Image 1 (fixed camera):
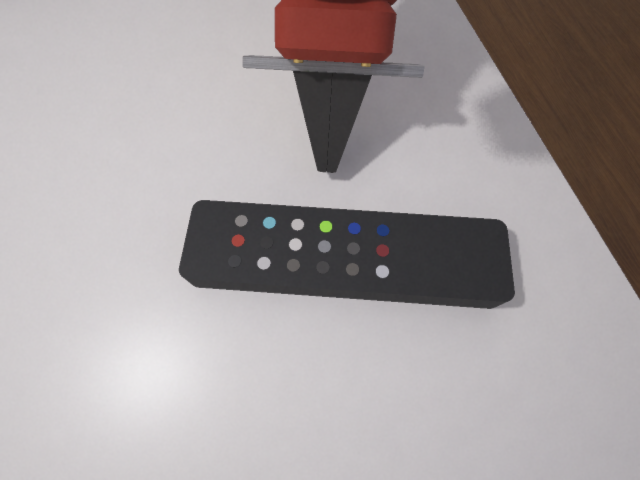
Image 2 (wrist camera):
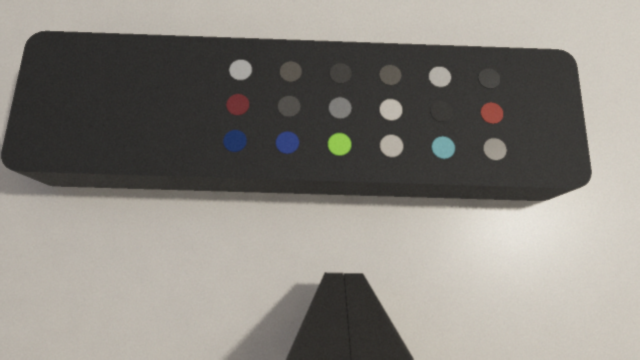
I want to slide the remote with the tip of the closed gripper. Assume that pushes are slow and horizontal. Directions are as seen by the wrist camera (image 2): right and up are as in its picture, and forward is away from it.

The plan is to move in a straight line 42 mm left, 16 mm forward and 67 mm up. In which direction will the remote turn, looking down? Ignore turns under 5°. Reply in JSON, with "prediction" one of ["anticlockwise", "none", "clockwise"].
{"prediction": "clockwise"}

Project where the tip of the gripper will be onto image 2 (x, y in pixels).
(215, 77)

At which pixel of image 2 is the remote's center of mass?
(302, 118)

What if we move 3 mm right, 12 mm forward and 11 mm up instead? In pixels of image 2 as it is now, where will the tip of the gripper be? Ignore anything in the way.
(350, 242)

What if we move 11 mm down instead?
(342, 321)

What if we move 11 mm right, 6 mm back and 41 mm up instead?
(380, 147)
